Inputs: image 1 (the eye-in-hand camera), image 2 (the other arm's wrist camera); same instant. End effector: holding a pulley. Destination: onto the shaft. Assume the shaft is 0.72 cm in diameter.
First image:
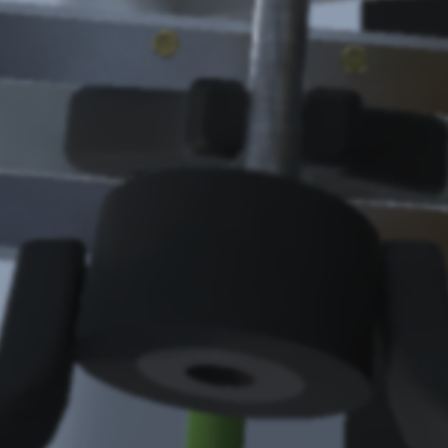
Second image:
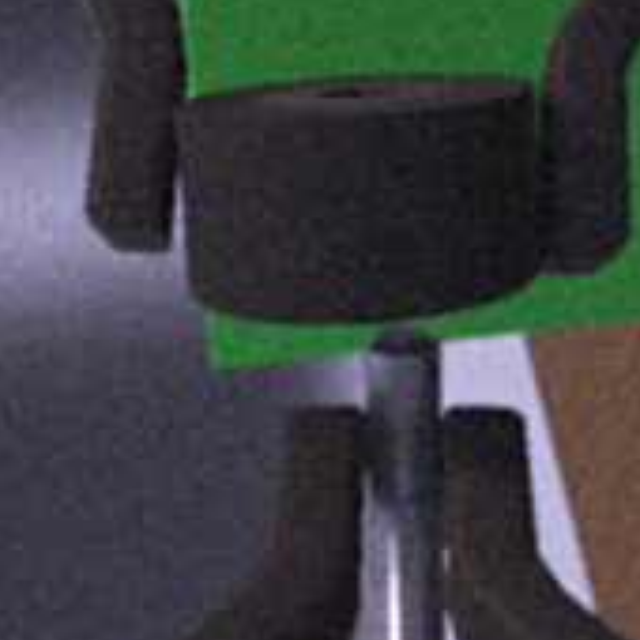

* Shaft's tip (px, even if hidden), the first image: (268, 197)
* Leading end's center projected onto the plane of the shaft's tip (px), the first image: (243, 189)
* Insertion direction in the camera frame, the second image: [0.02, 1.00, 0.09]
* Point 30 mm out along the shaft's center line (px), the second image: (396, 7)
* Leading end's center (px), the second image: (367, 280)
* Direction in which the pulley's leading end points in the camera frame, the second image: [0.06, 1.00, 0.07]
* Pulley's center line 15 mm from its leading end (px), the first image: (223, 353)
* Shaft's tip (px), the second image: (402, 333)
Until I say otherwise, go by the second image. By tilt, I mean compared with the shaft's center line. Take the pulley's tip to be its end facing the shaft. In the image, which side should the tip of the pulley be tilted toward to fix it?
Left
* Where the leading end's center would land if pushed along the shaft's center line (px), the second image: (368, 328)
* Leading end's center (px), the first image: (240, 225)
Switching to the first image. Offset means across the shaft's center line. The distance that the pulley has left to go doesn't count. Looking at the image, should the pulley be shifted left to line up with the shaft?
No
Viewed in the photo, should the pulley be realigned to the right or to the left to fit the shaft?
Right
